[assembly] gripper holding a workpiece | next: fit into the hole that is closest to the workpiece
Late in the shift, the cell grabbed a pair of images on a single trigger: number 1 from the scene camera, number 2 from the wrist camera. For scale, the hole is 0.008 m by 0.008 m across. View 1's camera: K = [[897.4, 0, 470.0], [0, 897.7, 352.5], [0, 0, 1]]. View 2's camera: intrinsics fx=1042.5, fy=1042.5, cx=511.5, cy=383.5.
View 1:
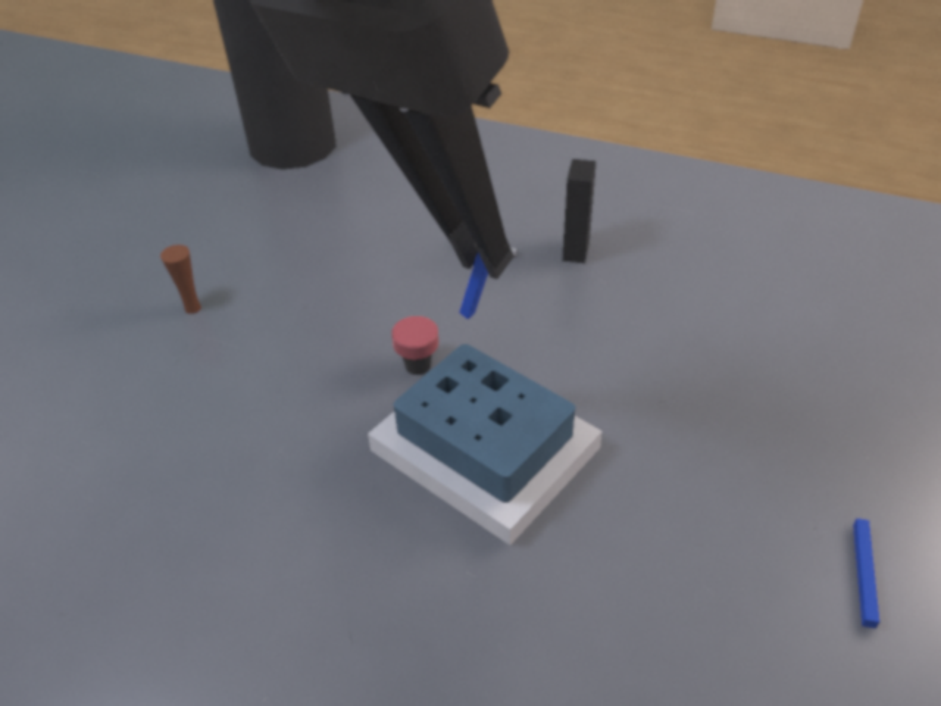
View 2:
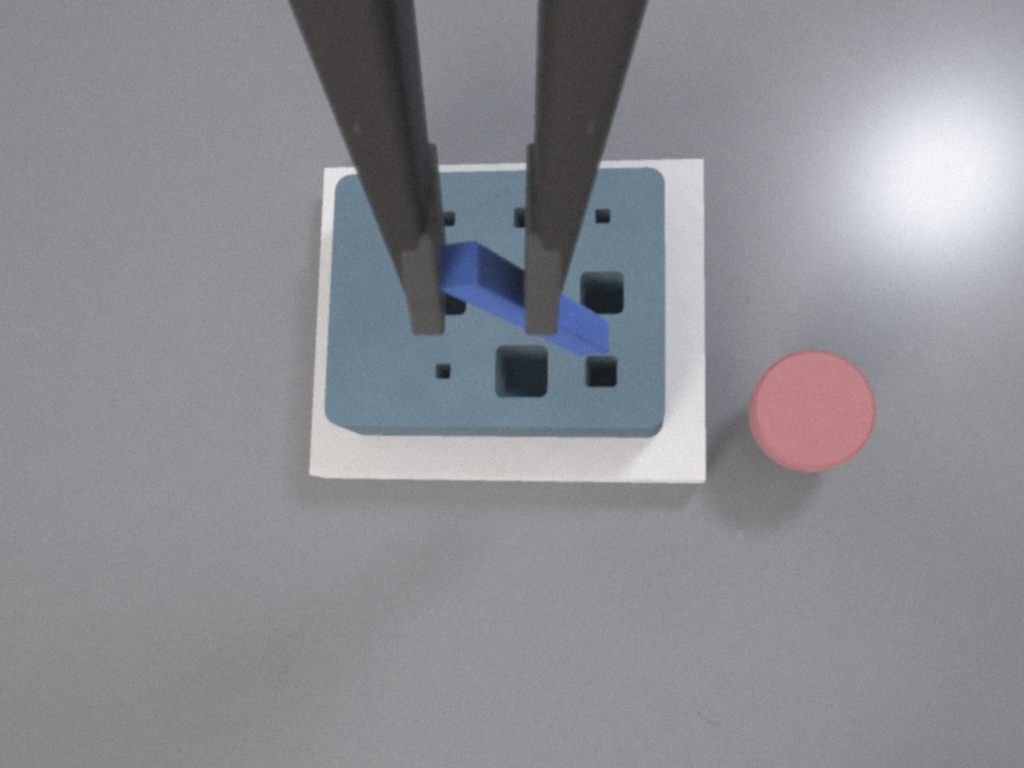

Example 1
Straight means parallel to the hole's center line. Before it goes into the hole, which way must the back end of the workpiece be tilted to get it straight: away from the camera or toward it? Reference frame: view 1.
The back end must be tilted 11° away from the camera.
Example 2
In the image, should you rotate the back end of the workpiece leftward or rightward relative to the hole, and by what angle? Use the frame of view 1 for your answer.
Leftward, 12°
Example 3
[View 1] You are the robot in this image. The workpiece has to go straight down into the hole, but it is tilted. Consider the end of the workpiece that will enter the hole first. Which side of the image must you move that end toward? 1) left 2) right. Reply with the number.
2
